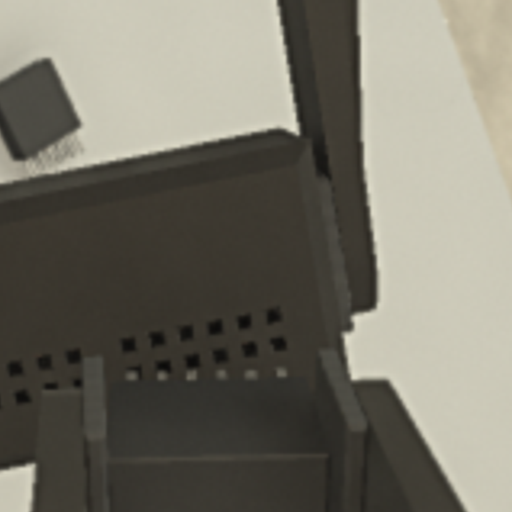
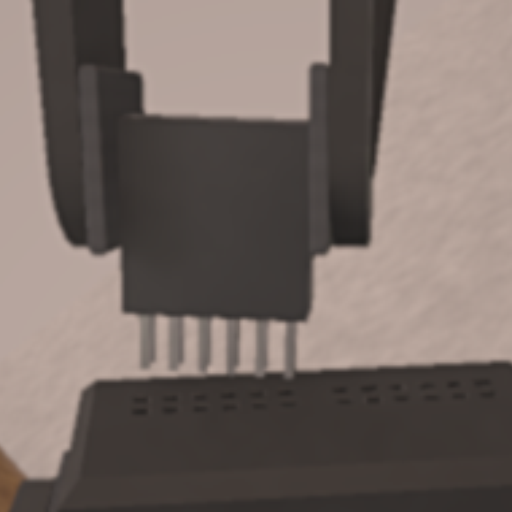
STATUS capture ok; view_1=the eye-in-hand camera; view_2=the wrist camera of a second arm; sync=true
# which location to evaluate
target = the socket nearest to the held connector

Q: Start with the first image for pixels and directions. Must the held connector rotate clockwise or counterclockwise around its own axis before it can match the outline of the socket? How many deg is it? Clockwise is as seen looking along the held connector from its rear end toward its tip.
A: Counterclockwise, 10°

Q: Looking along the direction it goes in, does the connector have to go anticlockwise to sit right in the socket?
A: Yes

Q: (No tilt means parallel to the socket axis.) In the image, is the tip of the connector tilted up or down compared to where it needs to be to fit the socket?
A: up

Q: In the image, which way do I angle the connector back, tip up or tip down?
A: Tip down

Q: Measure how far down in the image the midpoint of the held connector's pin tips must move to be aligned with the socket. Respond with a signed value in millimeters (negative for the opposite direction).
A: -4.8

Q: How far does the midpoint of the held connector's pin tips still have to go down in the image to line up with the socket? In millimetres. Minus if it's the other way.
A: -4.8

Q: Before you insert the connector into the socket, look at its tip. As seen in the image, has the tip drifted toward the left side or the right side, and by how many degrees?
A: The right side, 2 degrees

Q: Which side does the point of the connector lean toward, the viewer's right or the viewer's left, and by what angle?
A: The viewer's right, 2°
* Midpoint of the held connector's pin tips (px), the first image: (206, 388)
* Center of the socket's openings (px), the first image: (203, 345)
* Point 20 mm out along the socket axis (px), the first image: (217, 383)
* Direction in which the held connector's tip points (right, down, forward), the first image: [-0.05, -0.39, 0.92]
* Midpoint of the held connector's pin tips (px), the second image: (219, 369)
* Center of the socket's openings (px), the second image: (214, 400)
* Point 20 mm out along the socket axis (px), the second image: (205, 235)
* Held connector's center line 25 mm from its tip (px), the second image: (220, 156)
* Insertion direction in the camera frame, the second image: [0.02, 0.88, 0.47]
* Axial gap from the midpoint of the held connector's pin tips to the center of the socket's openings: 2.1 mm
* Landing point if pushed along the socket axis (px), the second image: (219, 385)
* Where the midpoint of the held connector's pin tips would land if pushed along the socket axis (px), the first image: (205, 384)

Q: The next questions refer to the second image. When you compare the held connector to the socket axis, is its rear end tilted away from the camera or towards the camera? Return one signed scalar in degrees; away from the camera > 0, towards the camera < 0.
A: 7

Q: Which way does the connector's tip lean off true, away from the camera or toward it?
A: Toward
